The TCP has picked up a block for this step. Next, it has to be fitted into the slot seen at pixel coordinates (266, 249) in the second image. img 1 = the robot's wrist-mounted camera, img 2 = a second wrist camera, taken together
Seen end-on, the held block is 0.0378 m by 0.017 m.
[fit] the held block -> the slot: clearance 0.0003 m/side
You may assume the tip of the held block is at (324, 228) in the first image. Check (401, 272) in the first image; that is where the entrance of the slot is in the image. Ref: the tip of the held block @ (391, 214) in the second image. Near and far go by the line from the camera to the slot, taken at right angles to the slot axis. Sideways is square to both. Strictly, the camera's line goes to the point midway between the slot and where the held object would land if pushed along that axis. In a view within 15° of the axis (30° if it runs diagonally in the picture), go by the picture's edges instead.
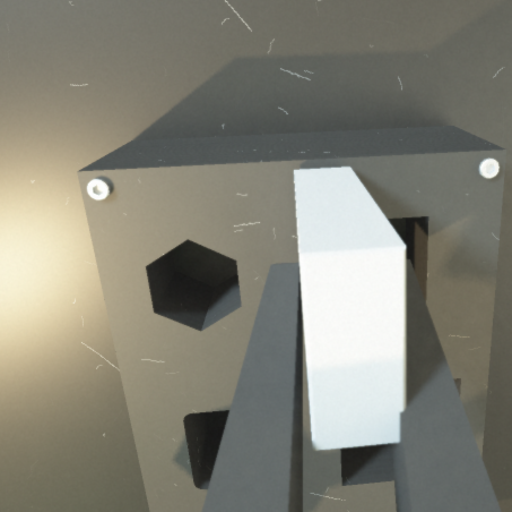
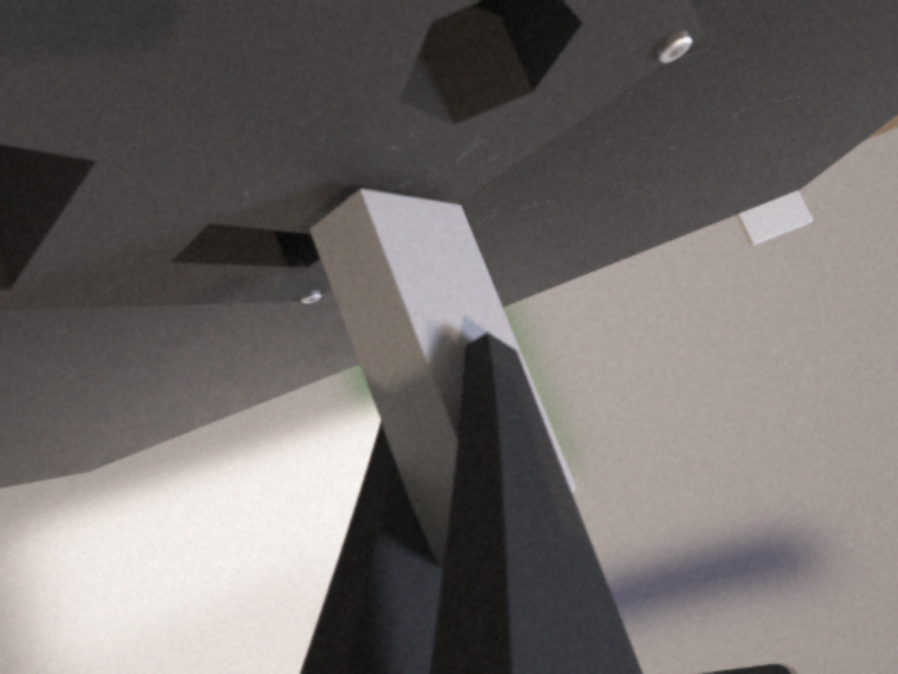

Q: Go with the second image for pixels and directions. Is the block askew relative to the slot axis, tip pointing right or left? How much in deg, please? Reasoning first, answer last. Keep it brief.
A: Tip at (391, 214)
30 mm back along its center line: (436, 329)
If it were straight, that would be at (433, 329)
The difference has a component of 3.1 px right
At about 4.25 px/mm, that's 3.1 / 4.25 = 0.7 mm
Its tail end leans asin(0.7 / 30) = 1° that way, so its tip points left
Answer: Left, 1°
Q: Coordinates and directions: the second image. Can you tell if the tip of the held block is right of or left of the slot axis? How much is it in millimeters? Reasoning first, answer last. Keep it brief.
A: Tip at (391, 214), slot at (266, 249)
Gap along the axis ≈ 2.3 mm
Pushed straight in, it lands at (388, 205)
Its miss has a component of 128.8 px right
Scale that way ≈ 4.2 px/mm
Offset = 128.8 / 4.2 = 30.7 mm
Answer: Right, 30.7 mm
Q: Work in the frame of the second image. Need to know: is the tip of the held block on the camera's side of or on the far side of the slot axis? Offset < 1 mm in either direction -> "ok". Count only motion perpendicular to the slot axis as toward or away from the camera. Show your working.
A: The second image: tip at (391, 214), slot at (266, 249)
The first image: tip at (324, 228), slot at (401, 272)
Let g be the gap along the axis, d the offset away from the second image's camera, and s the offset to the right in the second image
s ≈ 30.6 mm
In the second image it looks -0.9 mm out along the axis: 0.92 g + 0.39 d - 0.05 s = -0.9
In the first image it looks -15.0 mm across the axis (right is positive): 0.93 d - 0.38 s = -15.0
Solving: g = 2.2 mm, d = -3.6 mm
Answer: Camera's side
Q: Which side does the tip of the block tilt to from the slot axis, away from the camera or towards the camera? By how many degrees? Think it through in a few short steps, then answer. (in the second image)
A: If it were straight, the block would be seen about 67° from end-on
It's seen about 69° from end-on
Its tail end leans 69 - 67 = 2° away from the camera, so its tip points towards the camera
Answer: Towards, 2°
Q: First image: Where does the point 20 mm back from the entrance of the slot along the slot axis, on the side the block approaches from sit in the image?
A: (414, 299)
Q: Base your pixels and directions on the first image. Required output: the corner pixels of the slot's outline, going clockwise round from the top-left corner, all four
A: (374, 219), (428, 216), (425, 321), (375, 325)
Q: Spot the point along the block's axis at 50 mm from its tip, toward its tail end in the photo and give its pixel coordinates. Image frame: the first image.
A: (340, 291)
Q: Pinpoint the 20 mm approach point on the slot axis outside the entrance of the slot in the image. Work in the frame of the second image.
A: (291, 326)
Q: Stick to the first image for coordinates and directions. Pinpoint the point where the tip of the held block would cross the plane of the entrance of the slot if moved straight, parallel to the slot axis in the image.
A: (324, 225)
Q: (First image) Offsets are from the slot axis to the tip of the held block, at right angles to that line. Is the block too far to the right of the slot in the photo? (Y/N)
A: N
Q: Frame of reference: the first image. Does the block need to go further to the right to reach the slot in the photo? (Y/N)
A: Y
